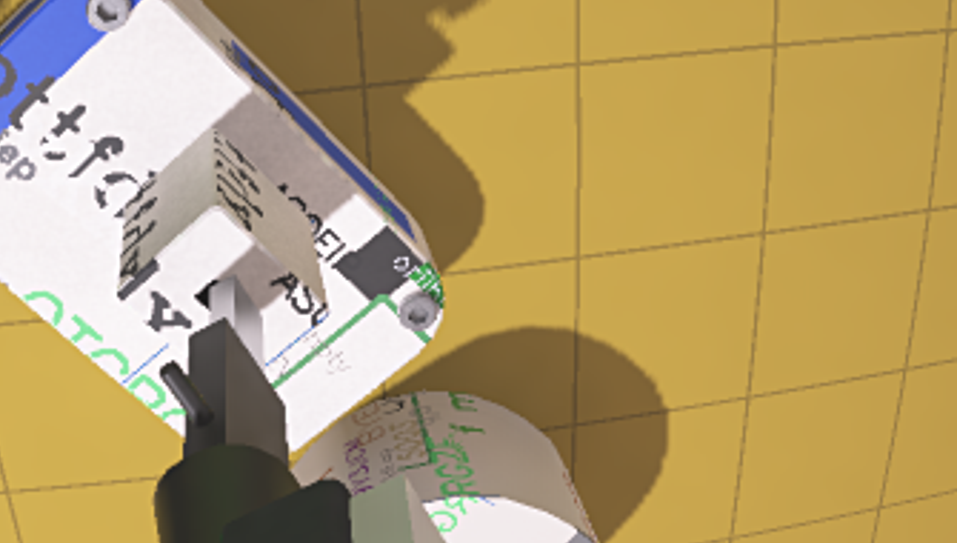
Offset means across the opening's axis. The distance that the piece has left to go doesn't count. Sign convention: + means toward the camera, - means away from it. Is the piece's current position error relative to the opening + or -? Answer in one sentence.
The error is +.

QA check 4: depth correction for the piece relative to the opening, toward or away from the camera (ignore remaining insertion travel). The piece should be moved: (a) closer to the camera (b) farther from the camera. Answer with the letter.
b

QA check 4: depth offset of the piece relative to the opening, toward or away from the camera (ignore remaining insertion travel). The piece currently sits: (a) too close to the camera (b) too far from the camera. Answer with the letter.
a

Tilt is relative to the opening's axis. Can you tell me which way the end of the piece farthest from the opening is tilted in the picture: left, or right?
Left

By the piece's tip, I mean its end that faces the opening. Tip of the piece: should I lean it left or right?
Left.

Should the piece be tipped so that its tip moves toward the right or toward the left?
Its tip should move toward the left.

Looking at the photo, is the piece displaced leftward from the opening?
No

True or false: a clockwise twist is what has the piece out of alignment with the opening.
True

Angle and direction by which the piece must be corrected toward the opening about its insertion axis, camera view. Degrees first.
13° counterclockwise

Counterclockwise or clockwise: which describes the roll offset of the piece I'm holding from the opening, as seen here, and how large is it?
Clockwise, 13°.
